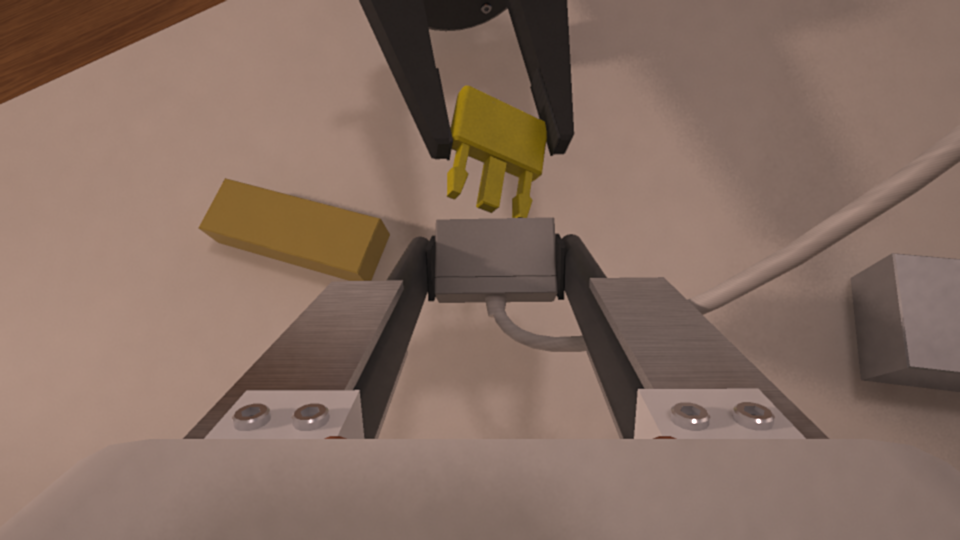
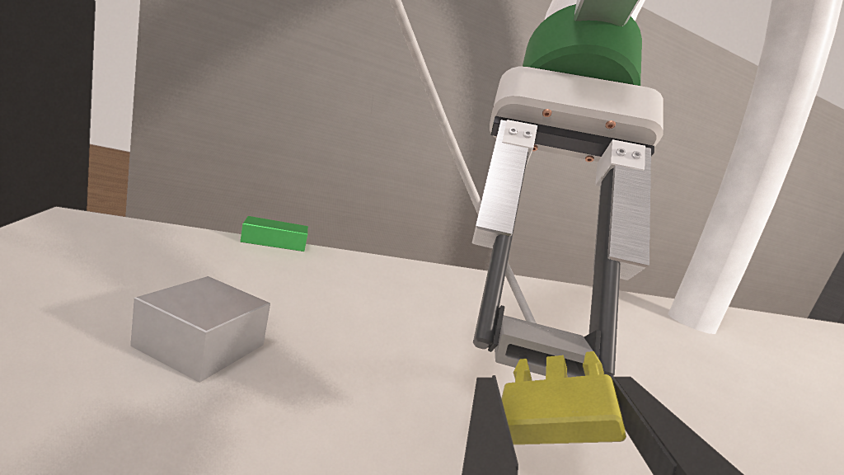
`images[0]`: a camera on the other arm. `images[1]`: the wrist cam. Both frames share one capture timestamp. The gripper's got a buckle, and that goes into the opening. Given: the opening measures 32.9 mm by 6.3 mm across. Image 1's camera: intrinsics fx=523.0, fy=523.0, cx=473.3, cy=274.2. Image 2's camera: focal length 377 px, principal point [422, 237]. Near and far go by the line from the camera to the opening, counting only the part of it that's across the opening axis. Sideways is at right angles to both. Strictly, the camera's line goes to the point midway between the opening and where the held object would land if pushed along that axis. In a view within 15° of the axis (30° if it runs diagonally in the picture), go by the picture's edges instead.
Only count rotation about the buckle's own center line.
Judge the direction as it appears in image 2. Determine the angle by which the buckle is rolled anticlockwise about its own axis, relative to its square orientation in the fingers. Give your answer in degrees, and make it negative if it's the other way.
+16
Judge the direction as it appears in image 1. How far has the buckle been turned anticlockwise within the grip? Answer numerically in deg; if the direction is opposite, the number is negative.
-16
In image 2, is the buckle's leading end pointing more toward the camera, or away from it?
away
